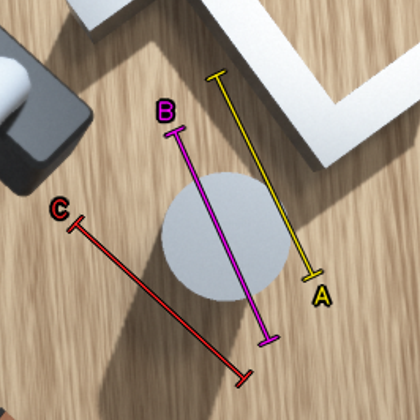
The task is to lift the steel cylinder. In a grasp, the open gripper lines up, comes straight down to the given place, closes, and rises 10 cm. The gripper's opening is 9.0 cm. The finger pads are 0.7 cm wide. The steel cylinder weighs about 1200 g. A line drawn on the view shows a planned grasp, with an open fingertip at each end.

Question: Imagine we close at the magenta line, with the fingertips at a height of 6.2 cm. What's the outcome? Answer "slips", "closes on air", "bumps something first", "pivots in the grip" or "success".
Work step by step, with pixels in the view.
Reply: Open fingertips: (174, 131) and (268, 340)
Way in: clear.
The fingers overlap it by 2.7 cm from their tips.
Width at the pads: 4.7 cm
Once gripped, the pads press on it head-on.
Weight: about 1200 g
Center of mass: (219, 235), 0.0 cm horizontally from the middle of where it's gripped
The pads can hold that.
Answer: success
